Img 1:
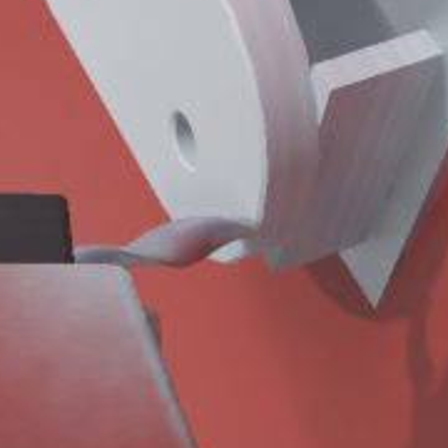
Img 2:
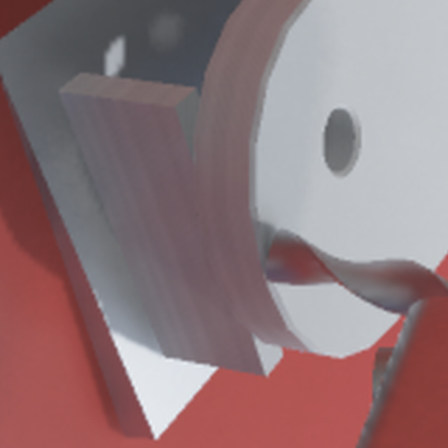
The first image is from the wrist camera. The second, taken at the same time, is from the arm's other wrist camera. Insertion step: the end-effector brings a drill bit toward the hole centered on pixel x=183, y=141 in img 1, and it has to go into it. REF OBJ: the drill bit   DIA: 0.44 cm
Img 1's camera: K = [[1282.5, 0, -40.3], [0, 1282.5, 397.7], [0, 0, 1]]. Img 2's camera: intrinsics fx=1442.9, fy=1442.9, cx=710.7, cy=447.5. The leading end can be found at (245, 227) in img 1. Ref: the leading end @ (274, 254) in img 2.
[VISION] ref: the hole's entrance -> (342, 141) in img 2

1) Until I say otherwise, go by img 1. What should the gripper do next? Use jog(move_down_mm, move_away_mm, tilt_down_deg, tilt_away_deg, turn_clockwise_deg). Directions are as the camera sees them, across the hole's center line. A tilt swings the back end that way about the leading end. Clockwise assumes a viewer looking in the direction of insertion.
jog(-9.6, 9.4, 4, 5, 0)

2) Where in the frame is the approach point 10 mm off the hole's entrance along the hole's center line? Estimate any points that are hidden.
(90, 171)

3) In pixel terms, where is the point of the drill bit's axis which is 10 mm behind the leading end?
(147, 252)

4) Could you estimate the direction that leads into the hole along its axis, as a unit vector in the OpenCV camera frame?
[0.94, -0.33, 0.14]

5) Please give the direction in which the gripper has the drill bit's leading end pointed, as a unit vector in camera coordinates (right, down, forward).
[0.94, -0.26, 0.23]

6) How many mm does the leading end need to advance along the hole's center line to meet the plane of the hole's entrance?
0.3 mm

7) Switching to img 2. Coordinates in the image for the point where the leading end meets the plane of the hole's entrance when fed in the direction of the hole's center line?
(270, 254)

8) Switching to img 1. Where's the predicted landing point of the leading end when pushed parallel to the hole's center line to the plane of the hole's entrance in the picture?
(248, 226)
